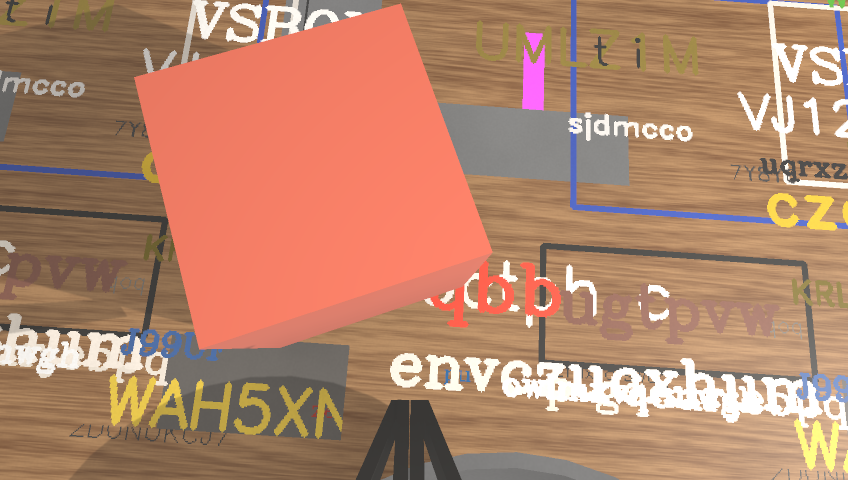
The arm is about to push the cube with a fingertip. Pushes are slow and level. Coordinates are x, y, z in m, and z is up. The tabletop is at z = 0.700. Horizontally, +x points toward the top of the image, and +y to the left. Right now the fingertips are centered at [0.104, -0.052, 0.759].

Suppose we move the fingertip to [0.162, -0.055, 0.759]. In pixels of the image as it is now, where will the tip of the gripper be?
[424, 144]

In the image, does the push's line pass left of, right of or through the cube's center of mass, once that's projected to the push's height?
Right of it

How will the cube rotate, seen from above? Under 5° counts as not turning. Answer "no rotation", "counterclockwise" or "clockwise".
counterclockwise

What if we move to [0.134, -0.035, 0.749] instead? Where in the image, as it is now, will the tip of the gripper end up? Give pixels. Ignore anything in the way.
[336, 271]

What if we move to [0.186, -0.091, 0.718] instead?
[531, 126]
